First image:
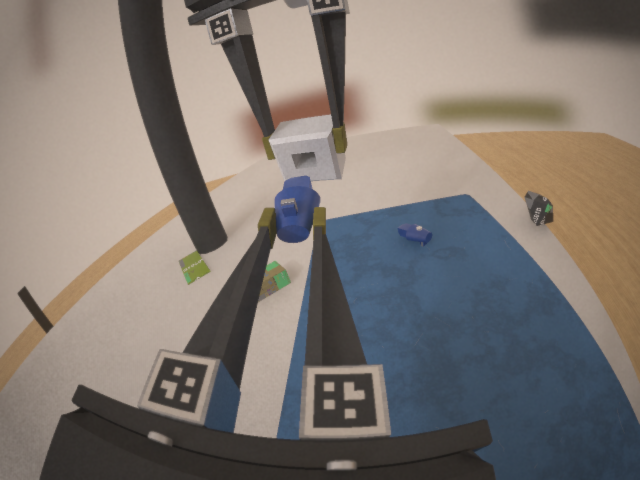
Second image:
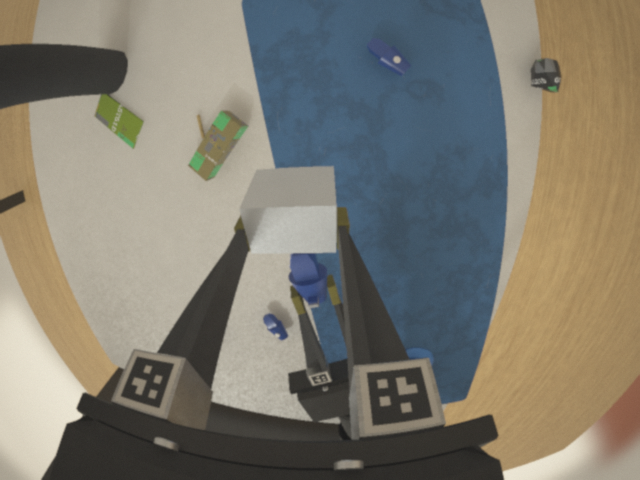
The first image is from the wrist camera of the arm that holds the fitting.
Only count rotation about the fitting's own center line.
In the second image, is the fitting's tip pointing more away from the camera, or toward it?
toward
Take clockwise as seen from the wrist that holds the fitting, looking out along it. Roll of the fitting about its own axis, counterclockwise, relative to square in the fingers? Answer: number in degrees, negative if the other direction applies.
9
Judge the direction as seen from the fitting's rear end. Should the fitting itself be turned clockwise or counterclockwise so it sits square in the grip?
clockwise
